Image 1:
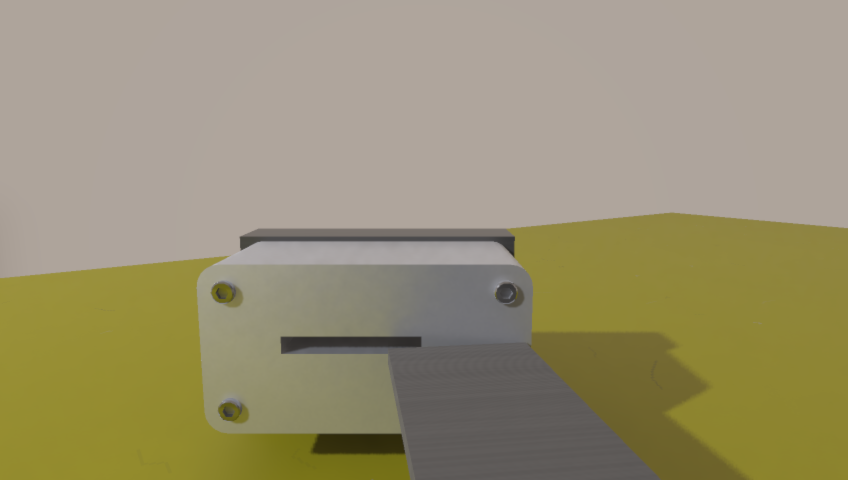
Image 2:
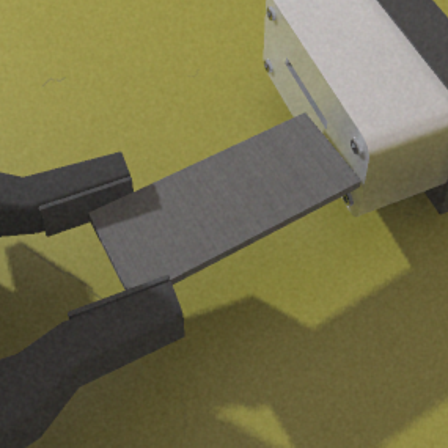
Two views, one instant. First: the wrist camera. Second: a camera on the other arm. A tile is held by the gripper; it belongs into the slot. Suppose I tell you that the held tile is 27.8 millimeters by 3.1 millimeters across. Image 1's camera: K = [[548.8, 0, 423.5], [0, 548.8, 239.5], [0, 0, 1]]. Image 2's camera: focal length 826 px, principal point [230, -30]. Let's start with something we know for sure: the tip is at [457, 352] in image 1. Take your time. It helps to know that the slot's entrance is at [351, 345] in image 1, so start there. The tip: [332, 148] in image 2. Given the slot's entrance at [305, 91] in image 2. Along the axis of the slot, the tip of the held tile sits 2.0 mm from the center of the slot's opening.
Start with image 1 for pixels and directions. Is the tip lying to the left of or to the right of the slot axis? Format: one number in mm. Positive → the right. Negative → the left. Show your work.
Tip at [457, 352], slot at [351, 345]
Gap along the axis ≈ 2.0 mm
Pushed straight in, it lands at [457, 348]
Its miss has a component of 105.7 px to the right
Scale that way ≈ 4.93 px/mm
Offset = 105.7 / 4.93 = 21.4 mm
Answer: 21.4

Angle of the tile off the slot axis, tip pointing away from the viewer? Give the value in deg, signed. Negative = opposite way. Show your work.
Tip at [457, 352]
30 mm back along its center line: [497, 422]
If it were straight, that would be at [470, 425]
The difference has a component of 4.8 px toward the viewer
At about 6.47 px/mm, that's 4.8 / 6.47 = 0.7 mm
Its rear end leans asin(0.7 / 30) = 1° that way, so its tip points away from the viewer
Answer: 1

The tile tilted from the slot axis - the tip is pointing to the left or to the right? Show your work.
Tip at [457, 352]
30 mm back along its center line: [497, 422]
If it were straight, that would be at [470, 425]
The difference has a component of 27.2 px to the right
At about 6.86 px/mm, that's 27.2 / 6.86 = 4.0 mm
Its rear end leans asin(4.0 / 30) = 8° that way, so its tip points to the left
Answer: Left

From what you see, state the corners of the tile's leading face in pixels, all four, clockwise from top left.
[387, 348], [525, 341], [524, 356], [387, 363]

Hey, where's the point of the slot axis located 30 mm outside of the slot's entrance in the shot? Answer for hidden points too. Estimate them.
[324, 413]

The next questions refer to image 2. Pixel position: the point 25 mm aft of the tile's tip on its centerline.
[258, 184]

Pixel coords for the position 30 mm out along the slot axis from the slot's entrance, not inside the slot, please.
[215, 121]

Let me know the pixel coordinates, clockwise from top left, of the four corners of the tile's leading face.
[305, 112], [361, 180], [360, 186], [304, 118]

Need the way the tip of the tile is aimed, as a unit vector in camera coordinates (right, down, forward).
[0.86, -0.32, 0.39]

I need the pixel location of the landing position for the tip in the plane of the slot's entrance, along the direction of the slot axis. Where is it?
[338, 146]

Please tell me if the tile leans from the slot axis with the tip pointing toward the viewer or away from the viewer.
Away

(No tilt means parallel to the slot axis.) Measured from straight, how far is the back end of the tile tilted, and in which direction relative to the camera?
5°, toward the camera

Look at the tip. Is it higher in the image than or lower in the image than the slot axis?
Lower

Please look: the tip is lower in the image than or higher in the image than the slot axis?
Lower
